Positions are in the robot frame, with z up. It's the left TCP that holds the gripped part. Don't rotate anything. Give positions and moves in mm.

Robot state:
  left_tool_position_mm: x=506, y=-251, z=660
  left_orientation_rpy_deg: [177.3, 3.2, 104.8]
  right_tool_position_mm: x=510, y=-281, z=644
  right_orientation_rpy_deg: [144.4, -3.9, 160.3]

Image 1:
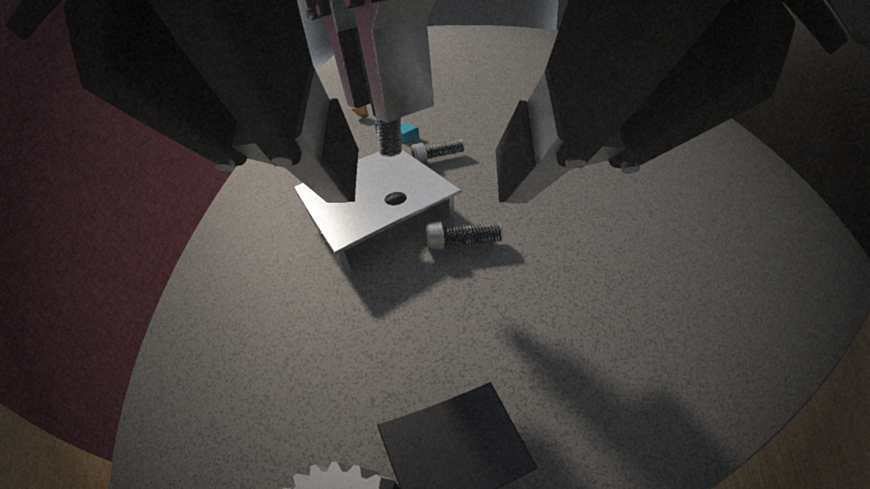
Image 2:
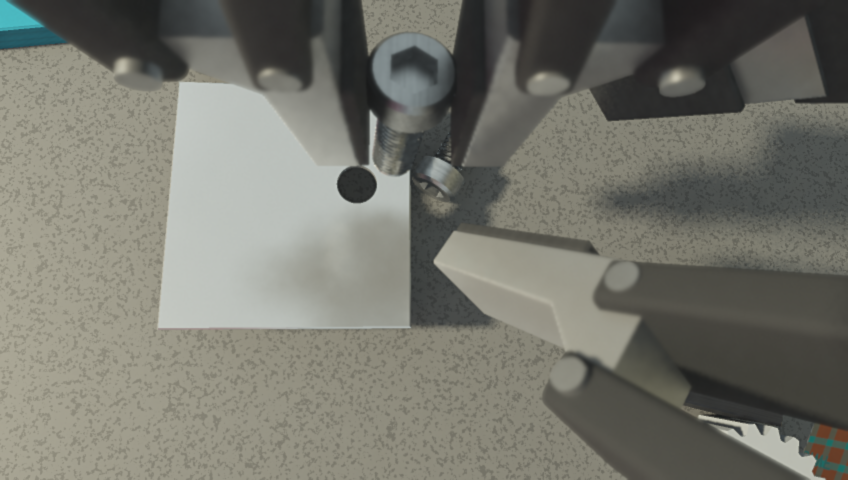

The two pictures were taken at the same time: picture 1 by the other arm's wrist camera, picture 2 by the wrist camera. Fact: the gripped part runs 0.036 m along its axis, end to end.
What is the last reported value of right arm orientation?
[144.4, -3.9, 160.3]
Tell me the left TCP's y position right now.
-251
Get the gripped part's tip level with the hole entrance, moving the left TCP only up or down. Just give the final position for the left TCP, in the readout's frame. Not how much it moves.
x=506, y=-251, z=628
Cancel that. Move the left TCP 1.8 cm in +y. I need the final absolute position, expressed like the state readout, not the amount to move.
x=506, y=-233, z=660
